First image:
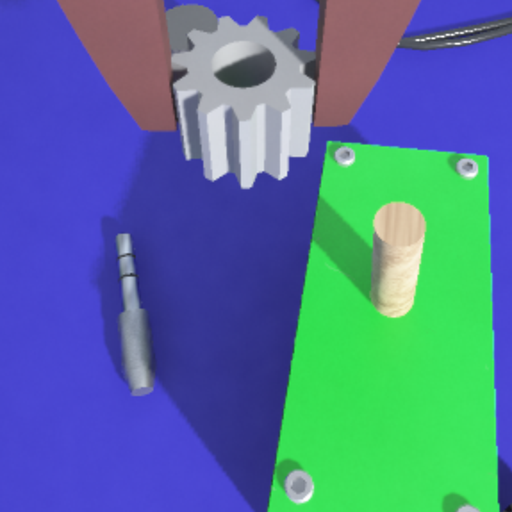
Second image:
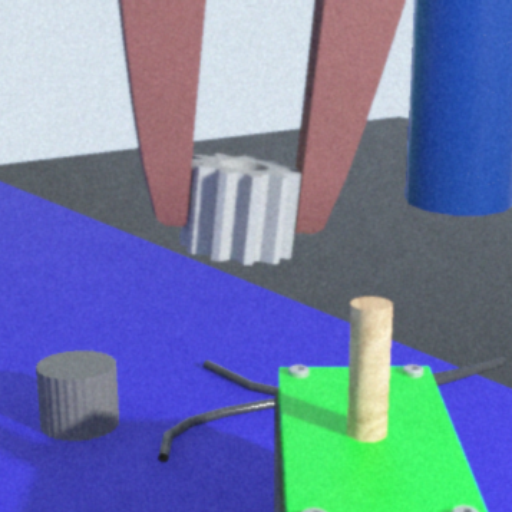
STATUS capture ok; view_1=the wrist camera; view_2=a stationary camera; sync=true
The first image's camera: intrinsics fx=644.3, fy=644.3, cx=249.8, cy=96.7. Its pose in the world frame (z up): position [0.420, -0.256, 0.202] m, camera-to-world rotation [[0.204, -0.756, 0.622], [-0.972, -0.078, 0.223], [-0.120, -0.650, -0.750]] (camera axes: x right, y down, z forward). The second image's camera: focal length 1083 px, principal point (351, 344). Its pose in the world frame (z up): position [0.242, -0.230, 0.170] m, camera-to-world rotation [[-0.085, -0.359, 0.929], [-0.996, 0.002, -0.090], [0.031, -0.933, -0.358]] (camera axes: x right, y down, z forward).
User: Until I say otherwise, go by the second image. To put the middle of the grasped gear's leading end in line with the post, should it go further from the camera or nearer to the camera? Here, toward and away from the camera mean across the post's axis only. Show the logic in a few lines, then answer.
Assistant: The second image: leading end at (235, 249), post at (371, 303)
The first image: leading end at (245, 132), post at (399, 224)
Let g be the gap along the axis, d the offset away from the second image's camera, and s the offset to the right in the second image
s ≈ -33.0 mm
In the second image it looks 12.0 mm out along the axis: 0.95 g + 0.32 d + 0.02 s = 12.0
In the first image it looks 13.9 mm out along the axis: 0.5 g + 0.87 d - 0.01 s = 13.9
Solving: g = 10.0 mm, d = 9.8 mm
=> Nearer
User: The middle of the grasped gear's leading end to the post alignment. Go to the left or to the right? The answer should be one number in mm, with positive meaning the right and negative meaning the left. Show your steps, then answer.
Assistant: Leading end at (235, 249), post at (371, 303)
Gap along the axis ≈ 10.1 mm
Pushed straight on, it lands at (236, 288)
Its miss has a component of 135.8 px to the left
Scale that way ≈ 4.12 px/mm
Offset = 135.8 / 4.12 = 33.0 mm
=> 33.0
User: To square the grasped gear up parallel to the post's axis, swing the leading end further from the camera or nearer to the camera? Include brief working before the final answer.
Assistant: Leading end at (235, 249)
20 mm back along its center line: (244, 167)
If it were straight, that would be at (235, 167)
The difference has a component of 0.6 px further from the camera
At about 0.91 px/mm, that's 0.6 / 0.91 = 0.7 mm
Its top leans asin(0.7 / 20) = 2° that way, so its leading end points nearer to the camera
=> Further
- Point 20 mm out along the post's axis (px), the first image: (405, 166)
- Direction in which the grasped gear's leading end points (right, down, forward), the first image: [0.01, 0.66, 0.75]
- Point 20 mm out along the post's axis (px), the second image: (374, 222)
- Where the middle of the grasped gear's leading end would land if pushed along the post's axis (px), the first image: (251, 160)
